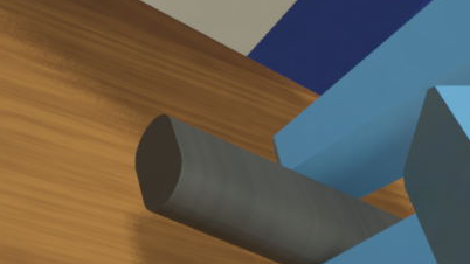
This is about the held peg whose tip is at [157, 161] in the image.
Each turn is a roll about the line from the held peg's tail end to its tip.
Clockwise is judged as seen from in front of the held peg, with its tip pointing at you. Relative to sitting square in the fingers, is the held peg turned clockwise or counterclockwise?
counterclockwise

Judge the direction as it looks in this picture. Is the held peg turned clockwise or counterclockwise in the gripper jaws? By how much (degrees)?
counterclockwise, 11 degrees

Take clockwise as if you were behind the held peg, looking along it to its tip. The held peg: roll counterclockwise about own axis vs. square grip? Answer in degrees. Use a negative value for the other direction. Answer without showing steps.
-11

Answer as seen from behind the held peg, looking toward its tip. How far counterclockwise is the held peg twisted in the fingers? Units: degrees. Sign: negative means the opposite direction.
-11
